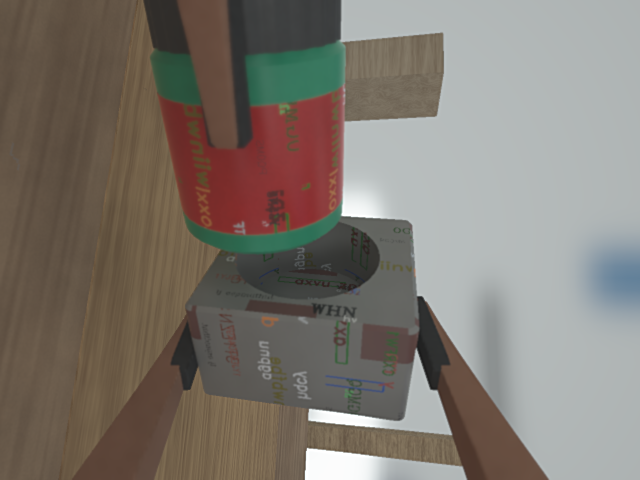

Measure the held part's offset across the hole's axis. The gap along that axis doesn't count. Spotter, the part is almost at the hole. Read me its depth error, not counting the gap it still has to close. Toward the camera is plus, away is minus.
+3.0 mm

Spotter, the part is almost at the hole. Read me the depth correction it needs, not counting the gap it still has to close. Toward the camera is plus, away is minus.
-3.0 mm

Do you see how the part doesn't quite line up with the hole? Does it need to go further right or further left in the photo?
It needs to go further right.
